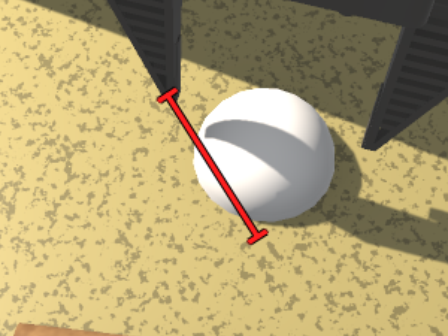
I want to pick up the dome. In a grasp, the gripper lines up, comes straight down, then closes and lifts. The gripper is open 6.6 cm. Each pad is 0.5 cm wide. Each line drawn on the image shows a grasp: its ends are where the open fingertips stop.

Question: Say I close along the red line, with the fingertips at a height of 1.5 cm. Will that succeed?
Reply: No.
